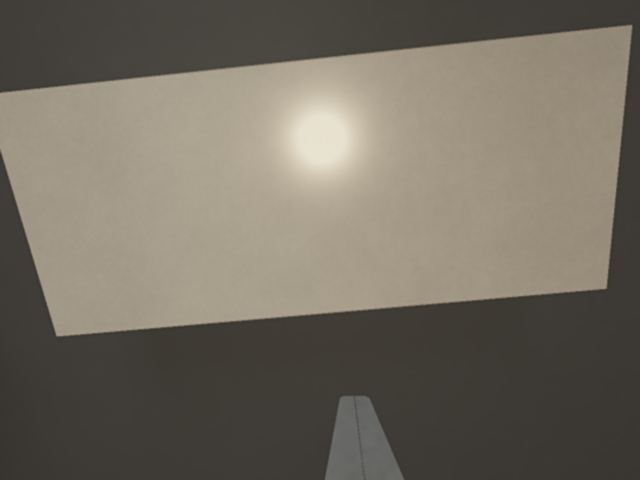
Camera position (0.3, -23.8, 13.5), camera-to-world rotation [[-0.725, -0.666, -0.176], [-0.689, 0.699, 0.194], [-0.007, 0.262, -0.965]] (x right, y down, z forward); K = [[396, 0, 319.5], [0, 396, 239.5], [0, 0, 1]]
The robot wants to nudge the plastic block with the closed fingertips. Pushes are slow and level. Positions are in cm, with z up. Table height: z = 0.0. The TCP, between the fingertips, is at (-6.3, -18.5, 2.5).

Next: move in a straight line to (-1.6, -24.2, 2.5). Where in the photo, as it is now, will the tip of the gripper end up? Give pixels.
(379, 171)

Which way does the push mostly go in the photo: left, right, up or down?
up

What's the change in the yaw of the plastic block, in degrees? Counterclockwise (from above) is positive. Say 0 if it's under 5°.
22
